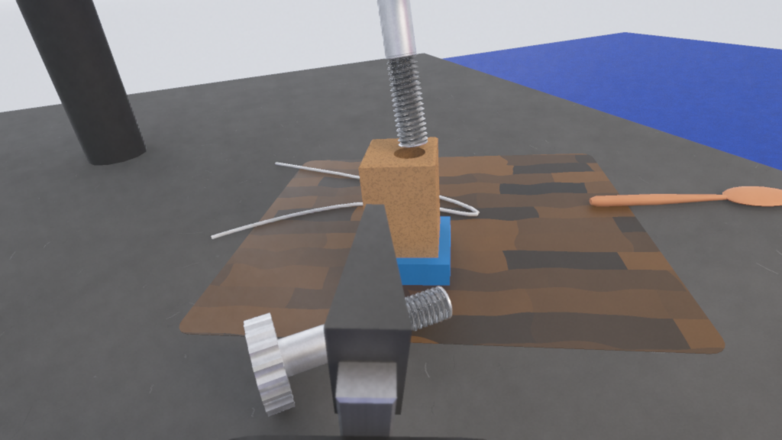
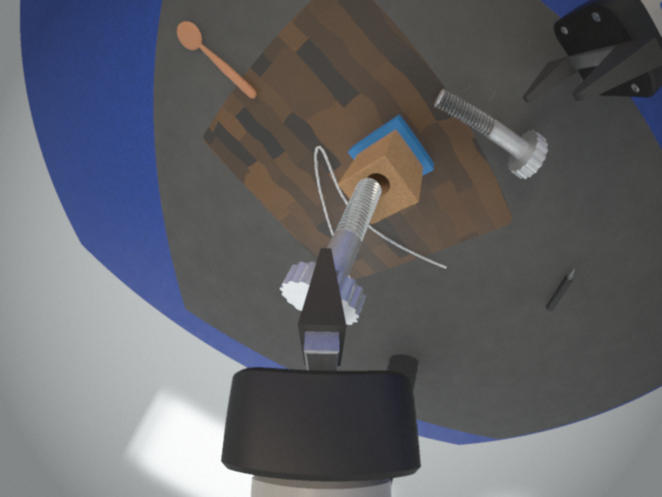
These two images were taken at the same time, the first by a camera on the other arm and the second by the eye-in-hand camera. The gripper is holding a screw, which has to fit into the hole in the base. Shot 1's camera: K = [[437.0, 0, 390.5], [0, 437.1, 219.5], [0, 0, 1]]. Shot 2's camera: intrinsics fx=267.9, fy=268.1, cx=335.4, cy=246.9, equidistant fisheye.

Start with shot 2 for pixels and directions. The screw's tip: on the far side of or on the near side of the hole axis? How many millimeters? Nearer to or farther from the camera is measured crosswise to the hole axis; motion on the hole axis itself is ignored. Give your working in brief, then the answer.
Shot 2: tip at (369, 187), hole at (377, 184)
Shot 1: tip at (413, 144), hole at (409, 152)
Let g be the gap along the axis, d the offset away from shot 2's camera, and s the offset to the right in shot 2
s ≈ -3.8 mm
In shot 2 it looks 3.7 mm out along the axis: 0.52 g + 0.86 d + 0.02 s = 3.7
In shot 1 it looks 4.3 mm out along the axis: 0.93 g + 0.32 d - 0.15 s = 4.3
Solving: g = 3.2 mm, d = 2.5 mm
Answer: 2.5 mm to the far side
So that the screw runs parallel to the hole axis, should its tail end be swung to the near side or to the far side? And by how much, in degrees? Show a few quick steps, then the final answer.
Tip at (369, 187)
50 mm back along its center line: (344, 246)
If it were straight, that would be at (347, 236)
The difference has a component of 11.3 px to the far side
At about 1.39 px/mm, that's 11.3 / 1.39 = 8.1 mm
Its tail end leans asin(8.1 / 50) = 9° that way, so its tip points to the near side
Answer: 9 deg to the near side
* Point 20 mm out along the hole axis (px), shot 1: (407, 115)
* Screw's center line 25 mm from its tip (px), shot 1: (406, 95)
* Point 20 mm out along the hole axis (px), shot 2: (370, 200)
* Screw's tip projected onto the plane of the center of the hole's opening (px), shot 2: (370, 185)
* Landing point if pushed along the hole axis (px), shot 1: (413, 149)
